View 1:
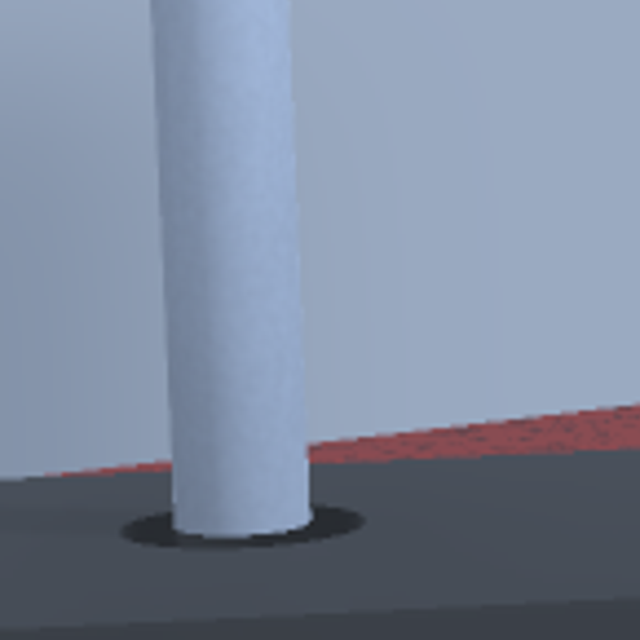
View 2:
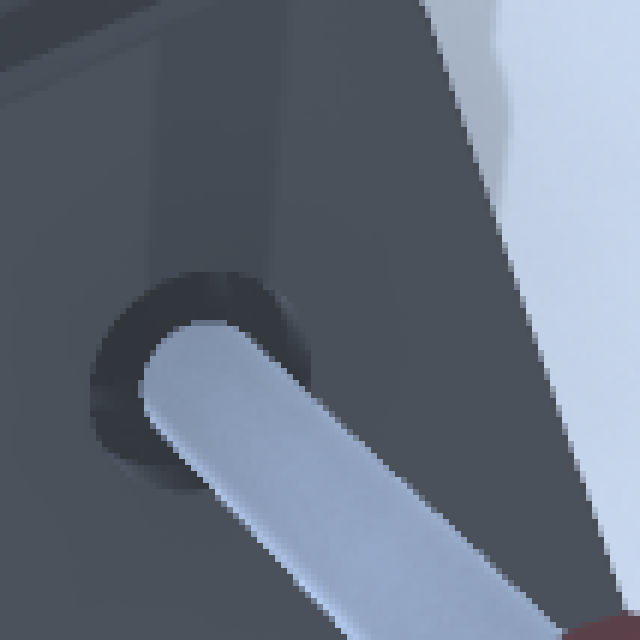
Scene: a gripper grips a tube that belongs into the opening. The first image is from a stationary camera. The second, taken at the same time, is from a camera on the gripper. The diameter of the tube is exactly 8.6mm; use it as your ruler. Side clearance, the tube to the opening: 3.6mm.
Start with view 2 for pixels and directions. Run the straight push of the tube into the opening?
Yes. It's lined up and straight, so slide it straight in.
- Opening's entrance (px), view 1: x=242, y=525
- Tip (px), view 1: x=242, y=523
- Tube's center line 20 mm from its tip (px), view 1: x=228, y=209
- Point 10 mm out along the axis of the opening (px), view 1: x=235, y=369
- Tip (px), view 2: x=202, y=382
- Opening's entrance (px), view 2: x=201, y=381
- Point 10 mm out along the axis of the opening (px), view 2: x=252, y=433
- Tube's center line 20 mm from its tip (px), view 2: x=309, y=489
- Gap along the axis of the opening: 0.2 mm
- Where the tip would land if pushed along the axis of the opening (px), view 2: x=201, y=381
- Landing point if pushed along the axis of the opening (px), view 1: x=242, y=525
